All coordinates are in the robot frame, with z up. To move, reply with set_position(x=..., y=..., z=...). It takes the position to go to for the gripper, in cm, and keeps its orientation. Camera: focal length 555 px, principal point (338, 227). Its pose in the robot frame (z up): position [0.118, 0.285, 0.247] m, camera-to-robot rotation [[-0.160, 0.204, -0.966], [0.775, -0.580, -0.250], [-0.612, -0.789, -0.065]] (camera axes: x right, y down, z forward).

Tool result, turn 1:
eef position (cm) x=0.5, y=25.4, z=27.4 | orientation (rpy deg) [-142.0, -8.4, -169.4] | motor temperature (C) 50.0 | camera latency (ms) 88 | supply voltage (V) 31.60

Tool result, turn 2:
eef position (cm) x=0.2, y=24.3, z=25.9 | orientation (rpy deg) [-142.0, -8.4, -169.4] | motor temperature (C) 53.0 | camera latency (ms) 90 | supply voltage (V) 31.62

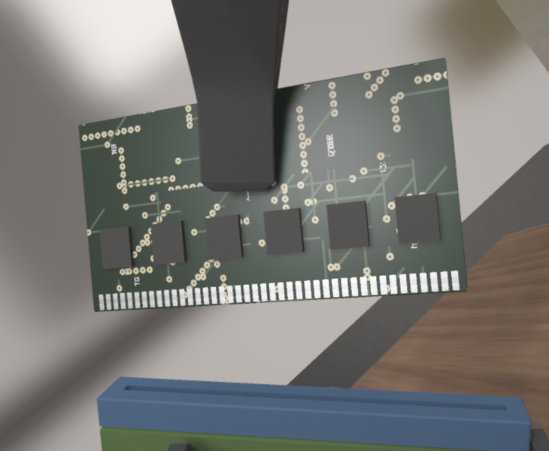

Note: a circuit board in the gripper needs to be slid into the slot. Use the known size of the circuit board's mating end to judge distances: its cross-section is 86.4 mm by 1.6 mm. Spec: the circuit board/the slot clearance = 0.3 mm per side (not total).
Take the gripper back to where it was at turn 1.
set_position(x=0.5, y=25.4, z=27.4)
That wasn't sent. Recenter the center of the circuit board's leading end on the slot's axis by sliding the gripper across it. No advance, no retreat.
set_position(x=-0.2, y=25.0, z=25.3)
